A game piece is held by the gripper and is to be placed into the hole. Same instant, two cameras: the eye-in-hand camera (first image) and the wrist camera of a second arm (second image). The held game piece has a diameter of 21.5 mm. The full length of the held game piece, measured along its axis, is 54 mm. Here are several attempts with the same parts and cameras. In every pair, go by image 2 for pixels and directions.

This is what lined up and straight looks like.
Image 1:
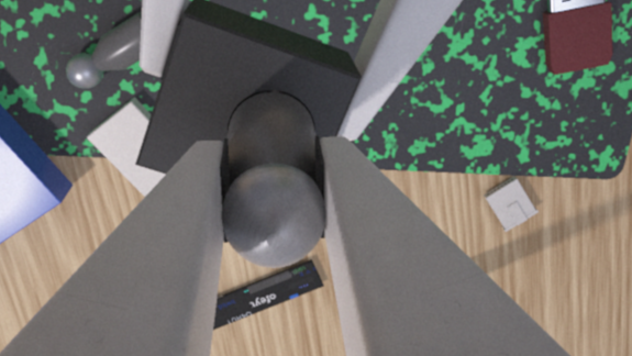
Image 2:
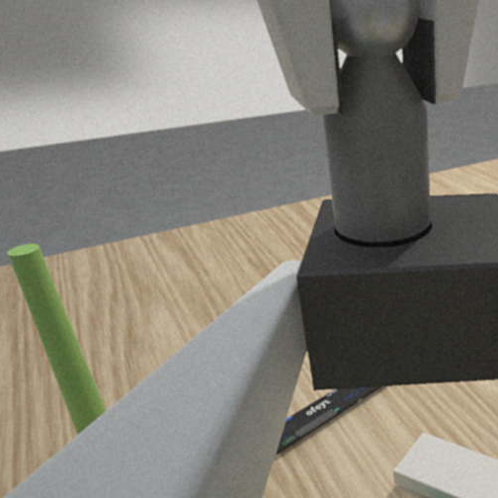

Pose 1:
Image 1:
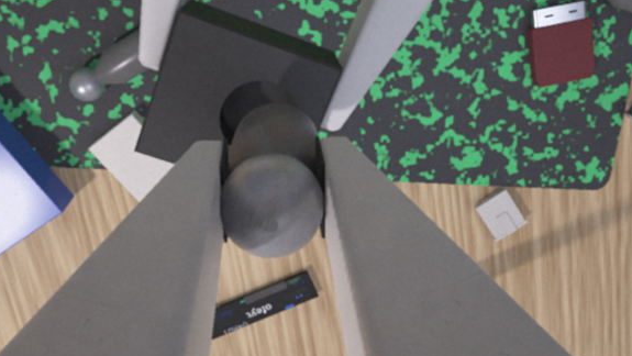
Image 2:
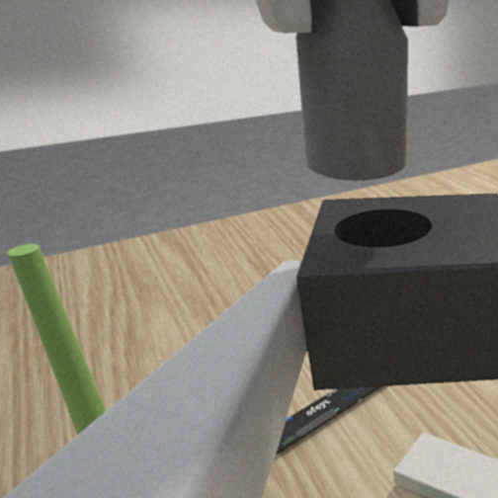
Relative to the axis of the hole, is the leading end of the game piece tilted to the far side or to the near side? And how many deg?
3° to the far side
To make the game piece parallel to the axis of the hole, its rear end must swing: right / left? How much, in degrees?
3° left
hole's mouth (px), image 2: (383, 226)
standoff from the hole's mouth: 15 mm

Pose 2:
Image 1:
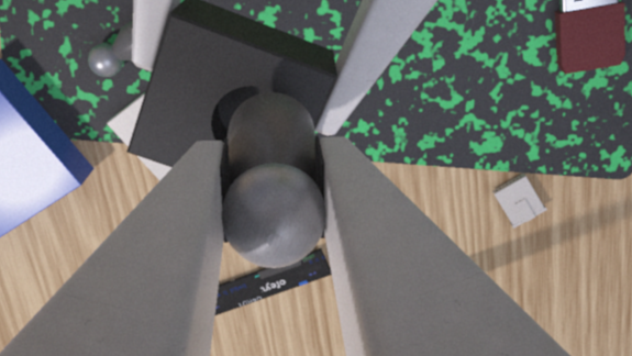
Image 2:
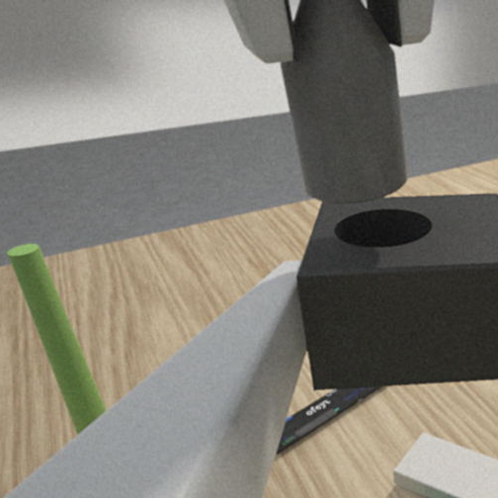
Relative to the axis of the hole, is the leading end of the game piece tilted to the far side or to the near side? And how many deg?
2° to the far side
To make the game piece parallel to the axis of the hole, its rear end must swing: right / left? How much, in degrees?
3° right
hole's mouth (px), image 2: (383, 226)
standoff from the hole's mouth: 12 mm
